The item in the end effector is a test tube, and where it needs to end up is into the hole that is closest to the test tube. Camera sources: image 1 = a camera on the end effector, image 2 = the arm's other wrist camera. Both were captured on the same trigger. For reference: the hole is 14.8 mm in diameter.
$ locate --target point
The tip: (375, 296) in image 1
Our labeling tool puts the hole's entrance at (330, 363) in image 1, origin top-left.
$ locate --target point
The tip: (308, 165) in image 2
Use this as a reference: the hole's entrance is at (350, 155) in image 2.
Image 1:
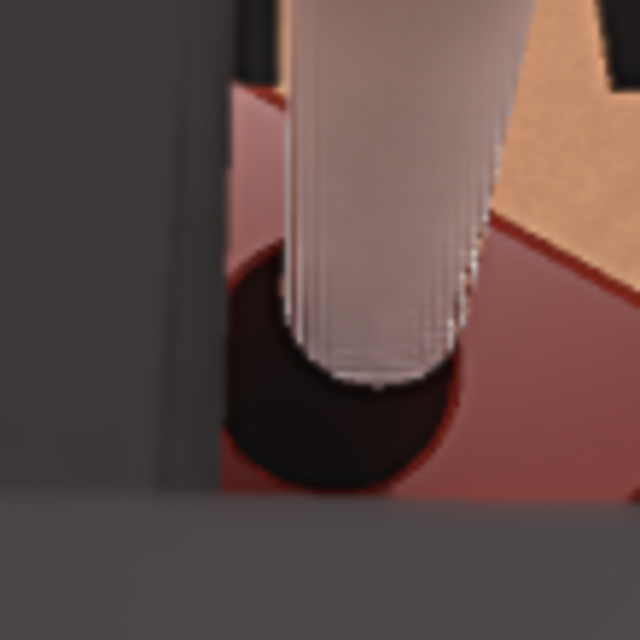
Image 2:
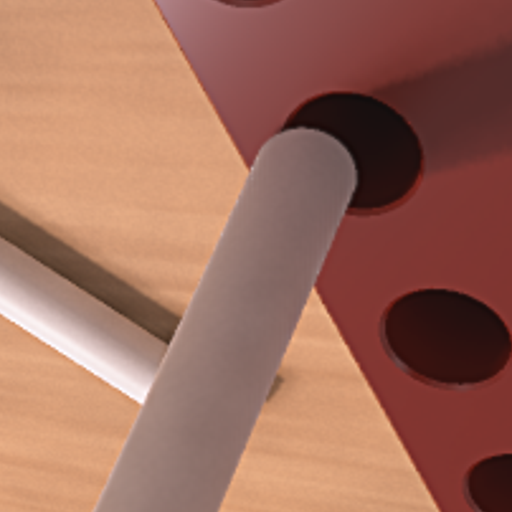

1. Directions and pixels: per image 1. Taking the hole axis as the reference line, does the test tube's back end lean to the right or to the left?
Left
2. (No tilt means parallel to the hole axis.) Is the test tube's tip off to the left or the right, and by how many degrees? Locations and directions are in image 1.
The right, 5°
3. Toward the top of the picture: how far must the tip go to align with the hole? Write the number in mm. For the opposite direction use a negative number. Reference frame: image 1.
-4
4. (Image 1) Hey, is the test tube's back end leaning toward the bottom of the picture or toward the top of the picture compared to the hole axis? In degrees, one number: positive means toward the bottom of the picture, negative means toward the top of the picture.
0
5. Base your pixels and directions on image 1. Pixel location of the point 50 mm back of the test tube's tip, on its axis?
(406, 36)
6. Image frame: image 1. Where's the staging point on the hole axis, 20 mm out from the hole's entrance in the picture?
(369, 281)
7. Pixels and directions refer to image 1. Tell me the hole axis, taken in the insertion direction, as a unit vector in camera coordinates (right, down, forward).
[-0.07, 0.45, 0.89]
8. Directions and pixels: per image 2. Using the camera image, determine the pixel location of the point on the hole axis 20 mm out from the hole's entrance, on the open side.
(278, 283)
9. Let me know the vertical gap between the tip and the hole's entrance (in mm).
1 mm
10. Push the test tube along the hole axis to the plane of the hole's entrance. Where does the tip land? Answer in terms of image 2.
(310, 162)
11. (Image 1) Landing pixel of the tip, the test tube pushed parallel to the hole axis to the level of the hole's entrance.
(374, 298)
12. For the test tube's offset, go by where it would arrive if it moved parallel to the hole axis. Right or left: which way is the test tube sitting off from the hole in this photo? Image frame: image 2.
left
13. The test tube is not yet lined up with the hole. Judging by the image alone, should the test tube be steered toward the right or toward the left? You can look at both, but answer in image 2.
Toward the right
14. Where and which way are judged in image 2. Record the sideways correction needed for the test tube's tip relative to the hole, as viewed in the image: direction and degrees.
Right, 5°
